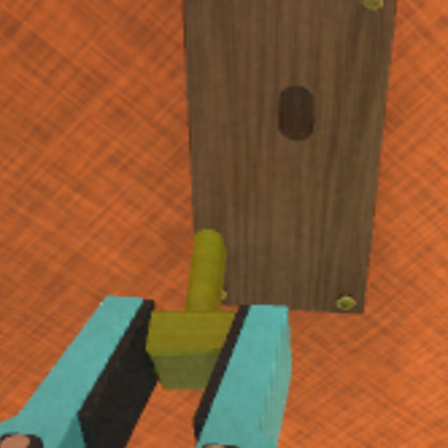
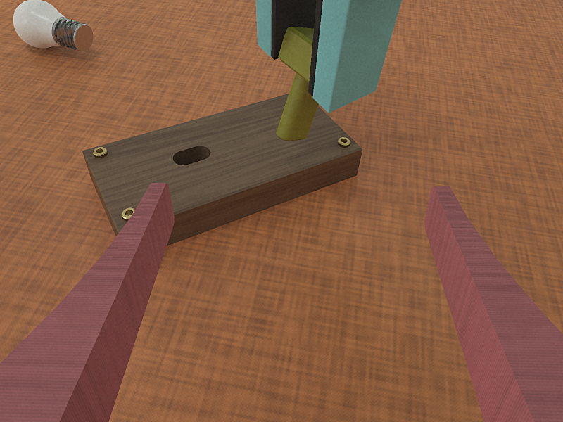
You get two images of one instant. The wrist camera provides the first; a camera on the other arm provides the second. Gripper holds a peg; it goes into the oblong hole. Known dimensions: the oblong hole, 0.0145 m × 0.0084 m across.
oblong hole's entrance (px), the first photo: [296, 113]
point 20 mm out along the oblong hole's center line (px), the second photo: [187, 110]
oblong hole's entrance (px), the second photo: [191, 155]

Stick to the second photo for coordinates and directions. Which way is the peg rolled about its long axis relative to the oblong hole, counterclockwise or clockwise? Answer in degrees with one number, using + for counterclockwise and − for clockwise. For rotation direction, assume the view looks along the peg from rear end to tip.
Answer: 5

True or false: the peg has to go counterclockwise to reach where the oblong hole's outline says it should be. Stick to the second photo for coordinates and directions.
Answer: False.

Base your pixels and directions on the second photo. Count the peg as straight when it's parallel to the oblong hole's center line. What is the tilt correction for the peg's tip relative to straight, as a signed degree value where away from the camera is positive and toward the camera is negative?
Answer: +9°

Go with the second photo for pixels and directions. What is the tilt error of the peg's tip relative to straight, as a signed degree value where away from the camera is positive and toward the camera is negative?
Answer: -9°
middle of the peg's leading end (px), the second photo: [291, 136]
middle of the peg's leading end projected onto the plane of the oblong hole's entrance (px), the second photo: [288, 160]
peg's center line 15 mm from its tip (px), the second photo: [304, 98]
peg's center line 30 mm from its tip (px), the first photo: [198, 348]
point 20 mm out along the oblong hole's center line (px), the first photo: [289, 156]
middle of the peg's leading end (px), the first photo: [211, 243]

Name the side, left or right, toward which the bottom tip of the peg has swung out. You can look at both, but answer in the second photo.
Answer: left

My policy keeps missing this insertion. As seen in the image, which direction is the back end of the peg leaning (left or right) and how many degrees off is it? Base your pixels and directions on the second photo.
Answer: Right, 14 degrees

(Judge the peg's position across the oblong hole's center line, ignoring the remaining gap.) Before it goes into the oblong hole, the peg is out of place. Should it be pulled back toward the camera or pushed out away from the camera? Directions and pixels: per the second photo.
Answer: Pushed out
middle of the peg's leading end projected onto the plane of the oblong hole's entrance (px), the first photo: [217, 217]
